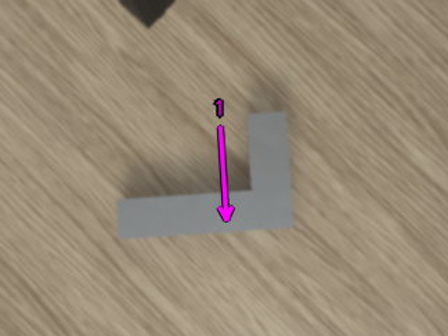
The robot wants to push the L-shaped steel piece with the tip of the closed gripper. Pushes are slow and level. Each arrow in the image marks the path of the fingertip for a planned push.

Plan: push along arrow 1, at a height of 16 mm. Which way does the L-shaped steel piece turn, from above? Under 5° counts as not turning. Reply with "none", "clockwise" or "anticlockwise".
none
